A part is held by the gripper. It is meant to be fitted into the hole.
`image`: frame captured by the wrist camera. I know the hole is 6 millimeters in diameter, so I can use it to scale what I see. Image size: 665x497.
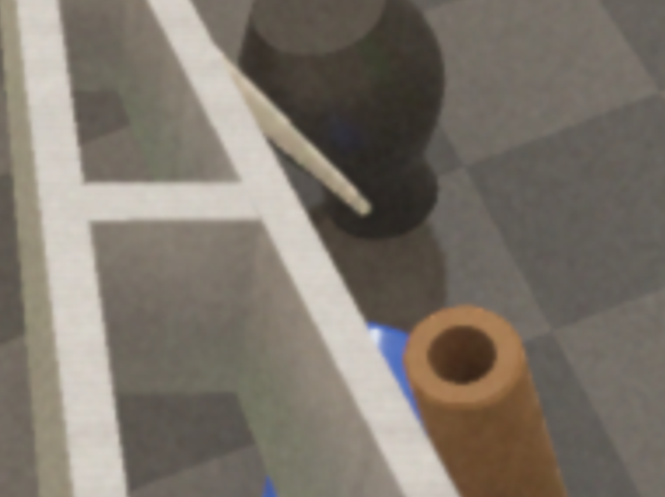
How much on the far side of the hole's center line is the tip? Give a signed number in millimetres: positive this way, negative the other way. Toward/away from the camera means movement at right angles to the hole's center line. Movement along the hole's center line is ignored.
10
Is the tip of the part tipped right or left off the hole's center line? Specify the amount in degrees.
Right, 21°
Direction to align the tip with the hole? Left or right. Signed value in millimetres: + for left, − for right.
-4
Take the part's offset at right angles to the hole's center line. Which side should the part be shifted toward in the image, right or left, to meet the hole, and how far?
Right, 4 mm
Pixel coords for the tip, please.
(365, 209)
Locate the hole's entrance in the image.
(461, 354)
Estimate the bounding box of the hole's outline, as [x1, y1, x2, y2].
[427, 325, 496, 384]
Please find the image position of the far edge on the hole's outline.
(452, 326)
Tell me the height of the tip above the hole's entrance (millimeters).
10 mm
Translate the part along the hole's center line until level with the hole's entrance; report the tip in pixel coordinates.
(388, 278)
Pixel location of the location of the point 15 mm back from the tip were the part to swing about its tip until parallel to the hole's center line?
(327, 96)
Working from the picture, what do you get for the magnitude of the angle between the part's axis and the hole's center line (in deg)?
21°
